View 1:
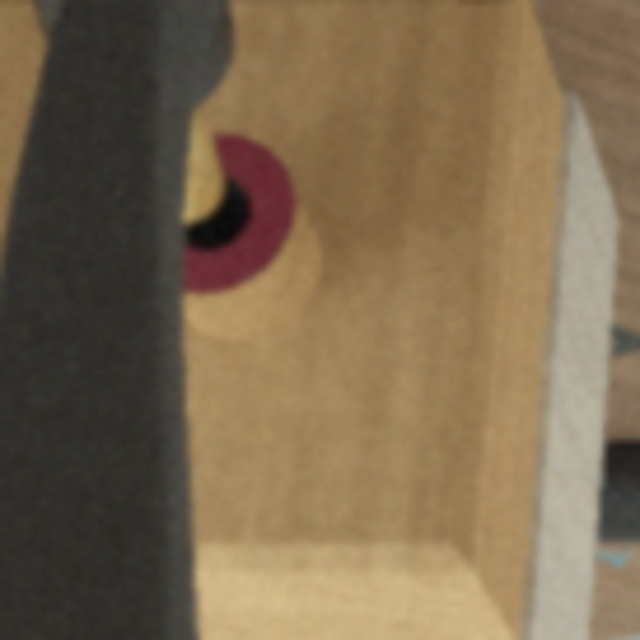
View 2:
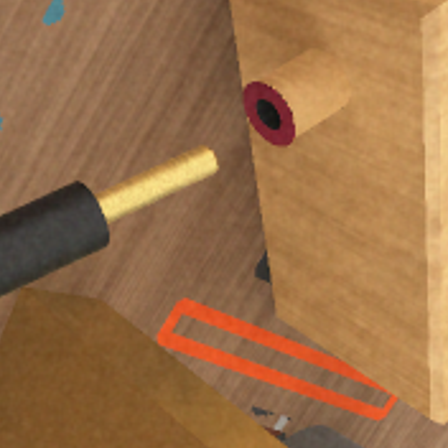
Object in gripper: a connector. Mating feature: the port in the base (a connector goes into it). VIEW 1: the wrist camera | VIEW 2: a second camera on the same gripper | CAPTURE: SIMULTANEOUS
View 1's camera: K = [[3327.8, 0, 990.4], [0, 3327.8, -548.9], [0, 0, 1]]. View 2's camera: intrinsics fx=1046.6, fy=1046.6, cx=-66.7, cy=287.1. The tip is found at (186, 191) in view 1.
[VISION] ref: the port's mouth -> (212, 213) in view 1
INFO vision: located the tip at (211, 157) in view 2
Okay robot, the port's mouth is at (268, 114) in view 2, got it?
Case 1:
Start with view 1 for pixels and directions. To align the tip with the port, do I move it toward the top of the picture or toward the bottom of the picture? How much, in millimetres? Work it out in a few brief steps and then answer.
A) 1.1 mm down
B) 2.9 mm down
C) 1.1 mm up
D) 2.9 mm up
Tip at (186, 191), port at (212, 213)
Gap along the axis ≈ 11.9 mm
Pushed straight in, it lands at (231, 262)
Its miss has a component of 49.6 px toward the bottom of the picture
Scale that way ≈ 16.95 px/mm
Offset = 49.6 / 16.95 = 2.9 mm
Final answer: D
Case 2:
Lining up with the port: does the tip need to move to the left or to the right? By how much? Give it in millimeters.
Left, 1.5 mm
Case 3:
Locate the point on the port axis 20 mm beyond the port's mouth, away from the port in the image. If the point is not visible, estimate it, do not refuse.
(131, 86)
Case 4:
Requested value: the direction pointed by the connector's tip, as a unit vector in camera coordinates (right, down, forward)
[-0.08, 0.59, 0.80]
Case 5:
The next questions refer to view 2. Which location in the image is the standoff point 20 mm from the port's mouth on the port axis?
(148, 190)
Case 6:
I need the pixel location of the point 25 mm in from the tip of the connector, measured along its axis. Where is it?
(40, 237)
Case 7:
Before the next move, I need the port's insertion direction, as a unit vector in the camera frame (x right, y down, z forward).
[0.83, -0.52, 0.19]
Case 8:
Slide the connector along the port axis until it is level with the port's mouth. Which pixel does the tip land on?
(283, 112)
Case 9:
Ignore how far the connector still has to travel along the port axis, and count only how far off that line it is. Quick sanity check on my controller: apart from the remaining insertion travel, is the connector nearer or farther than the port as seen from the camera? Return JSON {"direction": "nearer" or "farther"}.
{"direction": "nearer"}
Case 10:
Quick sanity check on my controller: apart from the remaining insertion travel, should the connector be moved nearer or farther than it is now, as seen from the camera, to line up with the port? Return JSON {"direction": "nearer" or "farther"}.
{"direction": "farther"}
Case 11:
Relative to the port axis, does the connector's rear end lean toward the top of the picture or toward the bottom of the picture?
Up
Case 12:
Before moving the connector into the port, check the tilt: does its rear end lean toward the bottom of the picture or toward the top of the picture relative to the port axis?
Up
